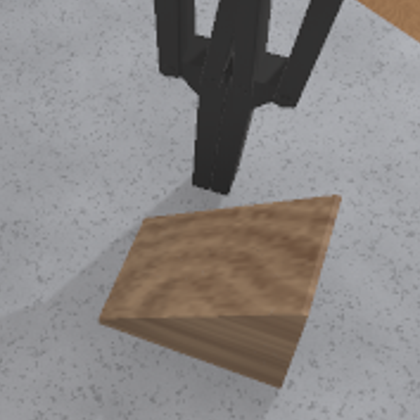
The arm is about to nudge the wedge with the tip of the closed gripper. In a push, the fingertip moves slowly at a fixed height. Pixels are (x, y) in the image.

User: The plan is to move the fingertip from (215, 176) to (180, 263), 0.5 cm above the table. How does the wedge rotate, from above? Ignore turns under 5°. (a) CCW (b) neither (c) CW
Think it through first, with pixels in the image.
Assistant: In the image, it goes mostly down.
The center of mass is at (239, 283). Projected to the push's height, it's at (235, 301).
The push's line passes left of the center of mass.
Pushing down, left of the center of mass, turns it counterclockwise.
Answer: a
